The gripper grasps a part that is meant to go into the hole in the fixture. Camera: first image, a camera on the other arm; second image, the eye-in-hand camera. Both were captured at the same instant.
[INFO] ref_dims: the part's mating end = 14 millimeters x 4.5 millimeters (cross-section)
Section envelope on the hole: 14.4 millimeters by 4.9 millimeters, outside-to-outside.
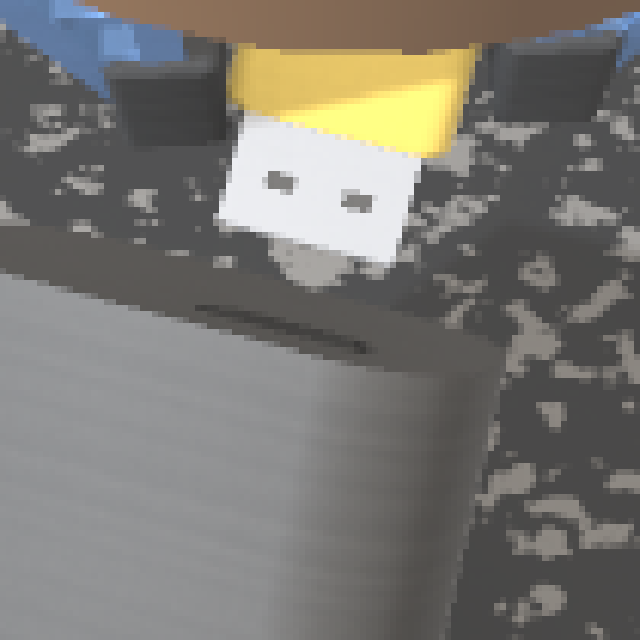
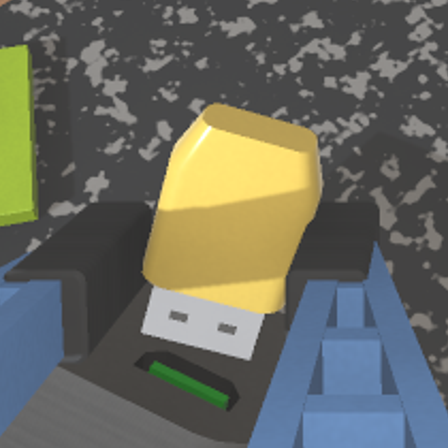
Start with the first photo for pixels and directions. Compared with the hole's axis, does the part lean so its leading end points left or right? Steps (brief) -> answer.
Leading end at [304, 239]
10 mm back along its center line: [338, 114]
If it were straight, that would be at [330, 112]
The difference has a component of 8.4 px right
At about 13.02 px/mm, that's 8.4 / 13.02 = 0.6 mm
Its back end leans asin(0.6 / 10) = 3° that way, so its leading end points left
Final answer: left
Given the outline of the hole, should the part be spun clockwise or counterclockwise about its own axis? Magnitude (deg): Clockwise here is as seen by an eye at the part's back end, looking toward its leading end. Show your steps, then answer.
Across its leading end, its midline runs from [217, 217] to [391, 262]
Matched to the hole, that would run from [222, 213] to [386, 267]
So it's rolled about 20° counterclockwise
Final answer: clockwise, 20°
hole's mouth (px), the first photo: [286, 327]
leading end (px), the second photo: [198, 336]
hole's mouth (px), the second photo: [190, 377]
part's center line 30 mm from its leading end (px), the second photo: [255, 144]
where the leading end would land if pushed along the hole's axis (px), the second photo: [190, 377]
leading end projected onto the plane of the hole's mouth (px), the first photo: [286, 327]
